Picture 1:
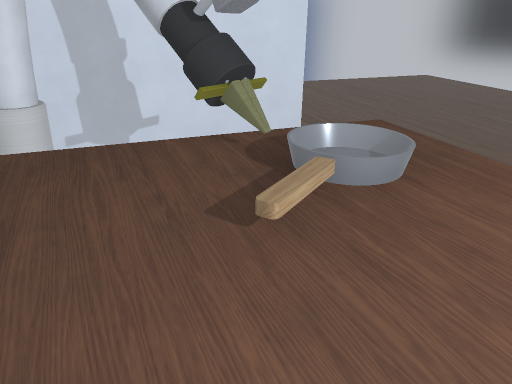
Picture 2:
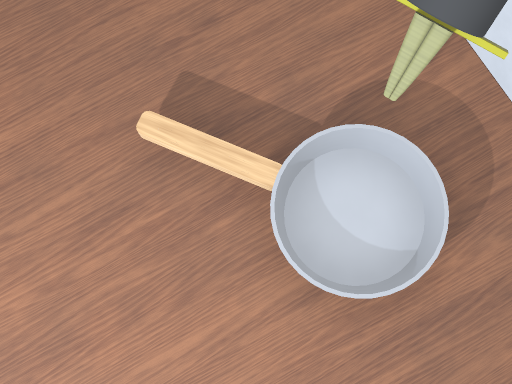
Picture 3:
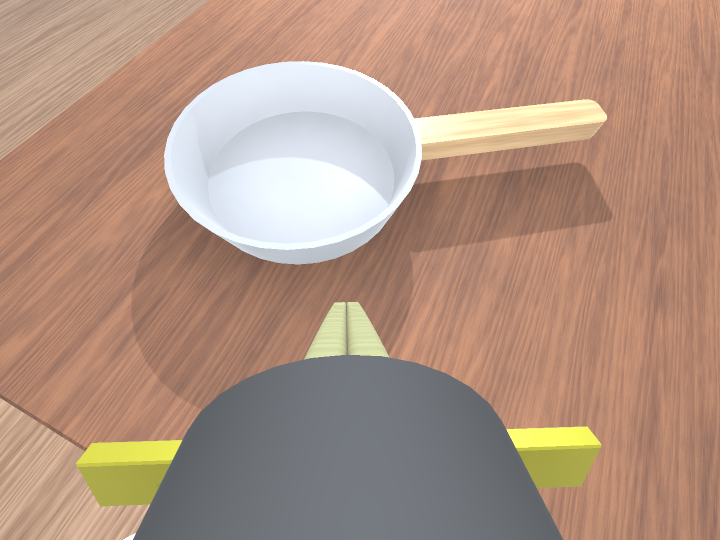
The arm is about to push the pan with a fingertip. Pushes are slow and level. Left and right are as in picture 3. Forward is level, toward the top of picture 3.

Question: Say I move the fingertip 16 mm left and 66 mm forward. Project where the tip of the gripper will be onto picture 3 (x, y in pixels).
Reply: [320, 191]

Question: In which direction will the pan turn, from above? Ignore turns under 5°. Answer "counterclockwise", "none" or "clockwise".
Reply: none
